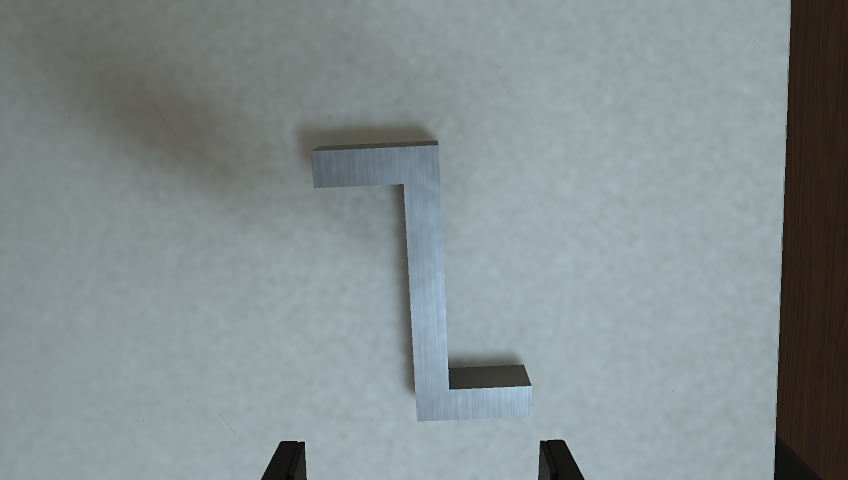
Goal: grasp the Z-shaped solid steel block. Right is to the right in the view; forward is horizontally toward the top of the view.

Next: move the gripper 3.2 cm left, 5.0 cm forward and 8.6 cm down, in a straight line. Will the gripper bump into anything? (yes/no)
no

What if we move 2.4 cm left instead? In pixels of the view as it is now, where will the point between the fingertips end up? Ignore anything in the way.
(342, 460)

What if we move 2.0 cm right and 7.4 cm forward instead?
(495, 222)

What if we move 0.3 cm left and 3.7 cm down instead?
(413, 399)

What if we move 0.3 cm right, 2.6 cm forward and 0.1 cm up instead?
(433, 383)

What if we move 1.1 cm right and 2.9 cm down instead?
(453, 411)

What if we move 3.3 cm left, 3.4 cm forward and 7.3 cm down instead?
(339, 281)

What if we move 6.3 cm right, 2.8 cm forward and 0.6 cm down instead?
(627, 366)
